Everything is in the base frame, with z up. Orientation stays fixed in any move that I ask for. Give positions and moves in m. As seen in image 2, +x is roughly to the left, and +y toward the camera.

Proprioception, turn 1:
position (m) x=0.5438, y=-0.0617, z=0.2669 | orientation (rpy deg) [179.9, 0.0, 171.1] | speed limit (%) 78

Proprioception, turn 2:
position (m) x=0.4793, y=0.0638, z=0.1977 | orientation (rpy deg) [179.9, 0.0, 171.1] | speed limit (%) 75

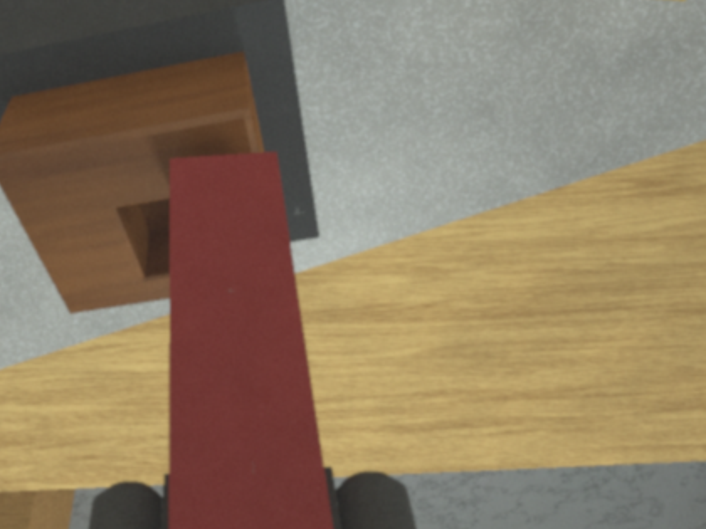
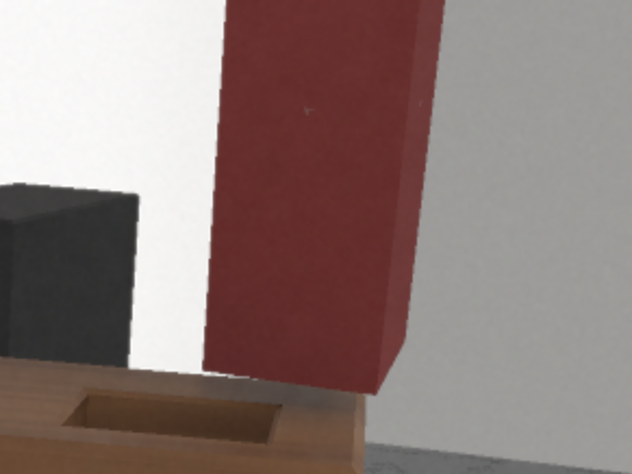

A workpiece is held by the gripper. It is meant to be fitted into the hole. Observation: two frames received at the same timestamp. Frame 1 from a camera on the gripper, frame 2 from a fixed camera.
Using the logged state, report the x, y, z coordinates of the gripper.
x=0.4793, y=0.0638, z=0.1977

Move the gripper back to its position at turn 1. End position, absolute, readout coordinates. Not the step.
x=0.5438, y=-0.0617, z=0.2669
